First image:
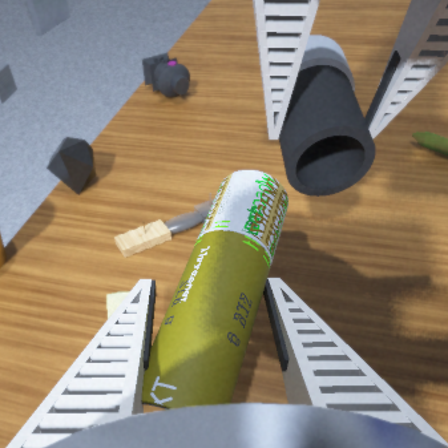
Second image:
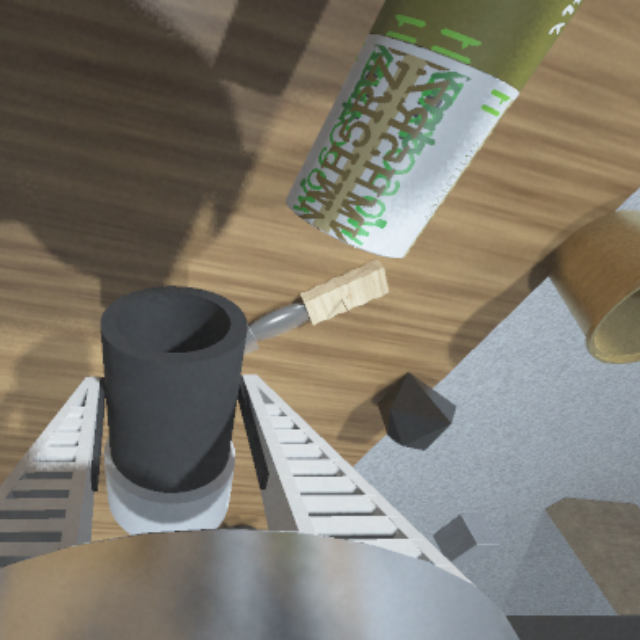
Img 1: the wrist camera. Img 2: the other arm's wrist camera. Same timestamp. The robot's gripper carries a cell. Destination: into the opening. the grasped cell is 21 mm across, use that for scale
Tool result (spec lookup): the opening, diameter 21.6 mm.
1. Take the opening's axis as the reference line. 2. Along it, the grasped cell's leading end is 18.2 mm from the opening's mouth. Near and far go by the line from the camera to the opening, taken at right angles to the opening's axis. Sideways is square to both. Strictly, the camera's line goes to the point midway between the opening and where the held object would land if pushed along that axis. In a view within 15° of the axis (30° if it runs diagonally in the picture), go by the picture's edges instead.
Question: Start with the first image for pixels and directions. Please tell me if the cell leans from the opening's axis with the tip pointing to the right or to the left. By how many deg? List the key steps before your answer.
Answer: Tip at (253, 198)
50 mm back along its center line: (201, 342)
If it were straight, that would be at (273, 352)
The difference has a component of 65.6 px to the left
At about 4.22 px/mm, that's 65.6 / 4.22 = 15.5 mm
Its rear end leans asin(15.5 / 50) = 18° that way, so its tip points to the right
Answer: Right, 18°
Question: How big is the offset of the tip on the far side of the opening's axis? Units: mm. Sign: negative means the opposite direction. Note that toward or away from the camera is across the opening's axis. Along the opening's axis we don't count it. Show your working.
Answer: The first image: tip at (253, 198), opening at (329, 164)
The second image: tip at (343, 227), opening at (173, 320)
Let g be the gap along the axis, d the offset away from the first image's camera, and s the offset to the right in the first image
s ≈ -24.2 mm
In the first image it looks 1.2 mm out along the axis: 0.68 g + 0.73 d + 0.09 s = 1.2
In the second image it looks 15.5 mm out along the axis: 0.86 g + 0.46 d - 0.23 s = 15.5
Solving: g = 18.1 mm, d = -12.2 mm
Answer: -12.2
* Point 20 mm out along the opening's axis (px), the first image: (342, 208)
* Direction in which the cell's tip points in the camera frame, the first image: [0.33, -0.81, 0.49]
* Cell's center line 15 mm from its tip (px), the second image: (401, 130)
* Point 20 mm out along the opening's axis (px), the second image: (176, 215)
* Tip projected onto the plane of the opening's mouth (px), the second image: (319, 323)
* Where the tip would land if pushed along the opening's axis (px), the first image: (247, 158)
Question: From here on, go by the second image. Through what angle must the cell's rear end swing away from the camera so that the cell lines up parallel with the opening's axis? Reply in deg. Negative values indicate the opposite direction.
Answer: -6
